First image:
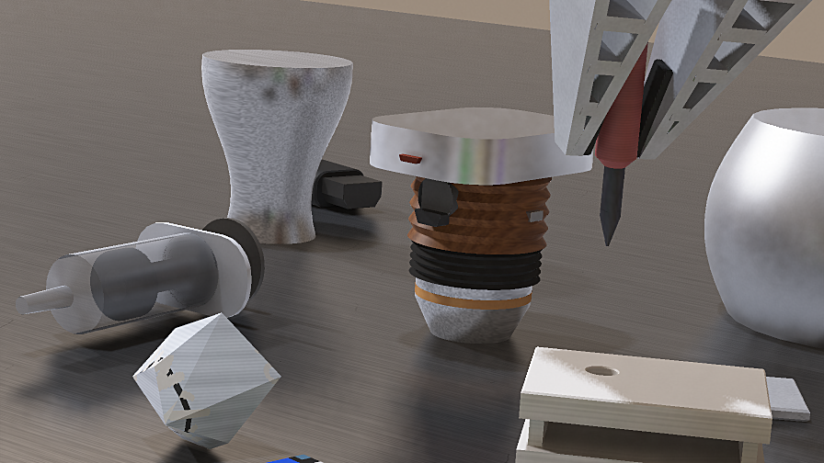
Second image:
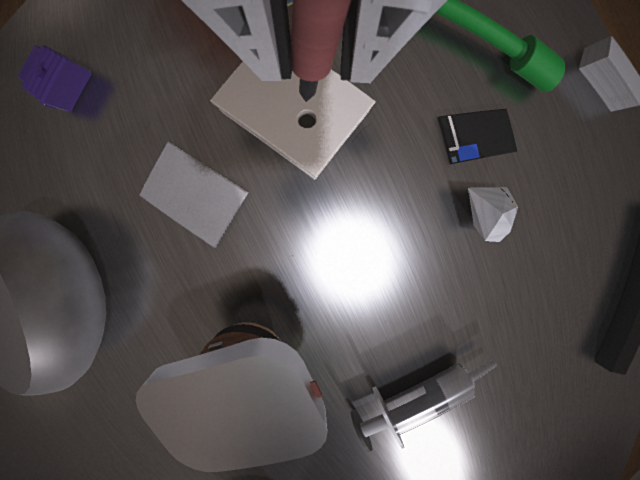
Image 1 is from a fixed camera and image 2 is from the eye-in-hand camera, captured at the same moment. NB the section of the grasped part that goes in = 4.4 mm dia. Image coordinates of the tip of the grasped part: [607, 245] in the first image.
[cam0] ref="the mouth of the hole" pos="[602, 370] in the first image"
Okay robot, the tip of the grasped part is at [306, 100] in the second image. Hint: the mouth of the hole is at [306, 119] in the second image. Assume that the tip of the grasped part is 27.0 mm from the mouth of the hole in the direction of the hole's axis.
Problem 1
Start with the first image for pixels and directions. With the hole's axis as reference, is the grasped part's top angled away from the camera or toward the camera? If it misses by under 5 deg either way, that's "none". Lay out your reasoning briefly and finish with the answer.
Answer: If it were straight, the grasped part would be seen about 79° from end-on
It's seen about 72° from end-on
Its top leans 79 - 72 = 7° toward the camera, so its bottom points away from the camera
Final answer: Toward

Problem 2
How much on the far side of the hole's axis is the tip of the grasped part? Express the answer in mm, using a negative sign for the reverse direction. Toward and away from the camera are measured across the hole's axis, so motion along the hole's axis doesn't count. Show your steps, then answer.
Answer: The first image: bottom at [607, 245], hole at [602, 370]
The second image: bottom at [306, 100], hole at [306, 119]
Let g be the gap along the axis, d the offset away from the first image's camera, and s the offset to the right in the first image
s ≈ -1.2 mm
In the first image it looks 26.5 mm out along the axis: 0.96 g + 0.26 d = 26.5
In the second image it looks 5.1 mm out along the axis: 0.27 g - 0.76 d + 0.59 s = 5.1
Solving: g = 27.1 mm, d = 2.0 mm
Final answer: 2.0

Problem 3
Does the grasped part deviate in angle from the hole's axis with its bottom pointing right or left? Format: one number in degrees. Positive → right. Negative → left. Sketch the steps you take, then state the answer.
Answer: Bottom at [607, 245]
30 mm back along its center line: [620, 108]
If it were straight, that would be at [619, 105]
The difference has a component of 1.2 px right
At about 4.83 px/mm, that's 1.2 / 4.83 = 0.2 mm
Its top leans asin(0.2 / 30) = 0° that way
Final answer: 0

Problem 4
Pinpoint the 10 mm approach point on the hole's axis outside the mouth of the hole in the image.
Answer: [606, 325]

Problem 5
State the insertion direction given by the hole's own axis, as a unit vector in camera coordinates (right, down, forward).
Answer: [-0.06, 0.98, 0.20]

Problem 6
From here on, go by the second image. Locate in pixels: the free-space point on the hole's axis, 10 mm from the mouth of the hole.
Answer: [306, 111]

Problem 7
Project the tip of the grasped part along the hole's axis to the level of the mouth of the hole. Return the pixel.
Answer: [306, 124]

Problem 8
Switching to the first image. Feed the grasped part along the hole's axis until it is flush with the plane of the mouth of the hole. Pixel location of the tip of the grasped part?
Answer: [596, 368]

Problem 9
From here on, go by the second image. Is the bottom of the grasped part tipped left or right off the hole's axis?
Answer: Left
